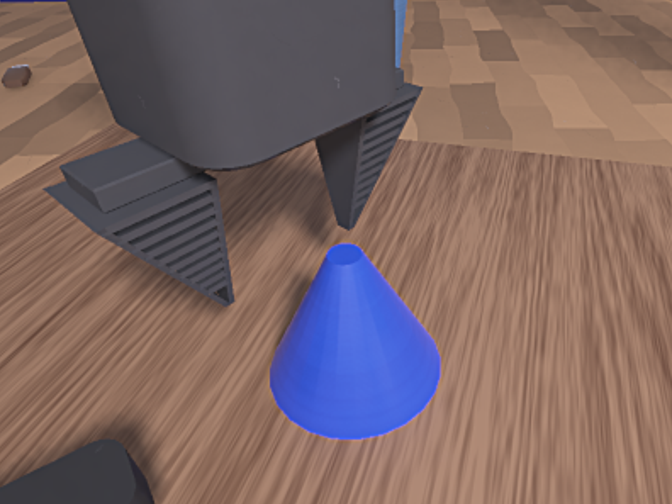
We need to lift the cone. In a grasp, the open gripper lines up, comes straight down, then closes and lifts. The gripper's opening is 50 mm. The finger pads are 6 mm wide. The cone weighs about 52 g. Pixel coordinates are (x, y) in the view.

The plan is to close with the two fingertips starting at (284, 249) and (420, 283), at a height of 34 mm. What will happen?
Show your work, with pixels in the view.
Way in: clear.
The fingers overlap it by 7 mm from their tips.
They meet a corner or a slope.
That's too steep for friction to hold.
Answer: It slips out as the fingers close.
